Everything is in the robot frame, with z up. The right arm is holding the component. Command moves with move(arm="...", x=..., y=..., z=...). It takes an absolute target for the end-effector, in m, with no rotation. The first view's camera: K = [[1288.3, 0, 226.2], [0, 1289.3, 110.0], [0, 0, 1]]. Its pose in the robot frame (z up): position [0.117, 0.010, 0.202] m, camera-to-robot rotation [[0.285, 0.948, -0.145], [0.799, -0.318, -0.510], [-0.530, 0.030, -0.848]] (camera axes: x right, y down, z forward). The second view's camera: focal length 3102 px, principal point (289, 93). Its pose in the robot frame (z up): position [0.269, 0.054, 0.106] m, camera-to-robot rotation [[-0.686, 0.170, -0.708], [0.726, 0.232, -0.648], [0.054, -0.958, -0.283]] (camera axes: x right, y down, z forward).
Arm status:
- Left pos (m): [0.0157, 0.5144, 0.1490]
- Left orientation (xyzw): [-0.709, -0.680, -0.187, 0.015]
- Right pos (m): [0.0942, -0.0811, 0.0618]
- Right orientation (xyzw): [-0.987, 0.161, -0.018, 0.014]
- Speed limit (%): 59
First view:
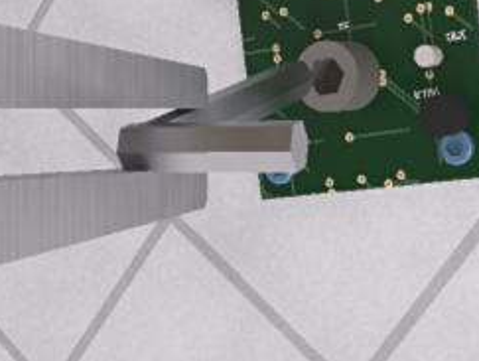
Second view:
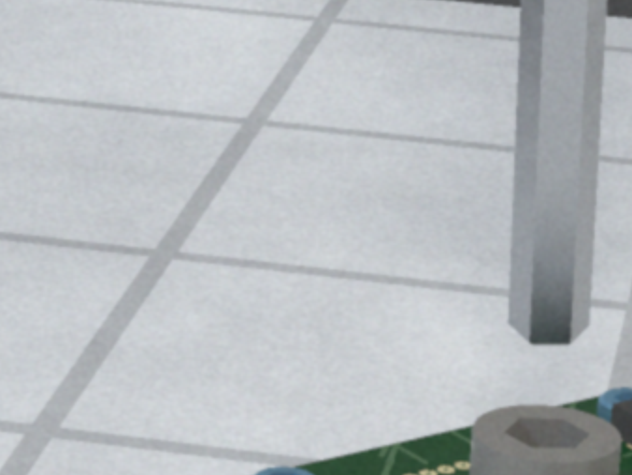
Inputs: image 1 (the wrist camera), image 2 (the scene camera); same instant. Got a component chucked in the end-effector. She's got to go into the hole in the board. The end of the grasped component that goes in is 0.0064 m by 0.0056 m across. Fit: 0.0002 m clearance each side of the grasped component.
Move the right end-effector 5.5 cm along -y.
move(arm="right", x=0.0942, y=-0.1361, z=0.0618)
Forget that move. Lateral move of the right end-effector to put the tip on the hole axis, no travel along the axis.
move(arm="right", x=0.0942, y=-0.0804, z=0.0618)
